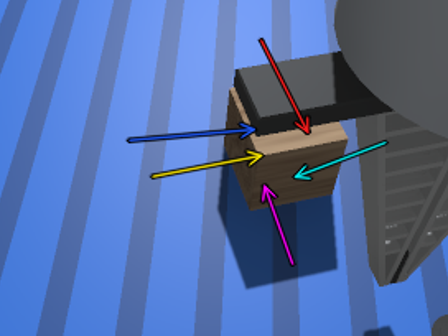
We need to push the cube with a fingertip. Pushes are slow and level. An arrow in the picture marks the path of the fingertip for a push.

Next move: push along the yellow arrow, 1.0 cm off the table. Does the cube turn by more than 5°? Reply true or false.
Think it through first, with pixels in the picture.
The push goes from [152, 176] to [261, 155].
In the picture, it goes mostly right.
The center of mass is at [281, 141]. Projected to the push's height, it's at [279, 152].
The push's line passes through the center of mass.
Pushing right, through the center of mass, slides it with almost no turn.
Answer: false
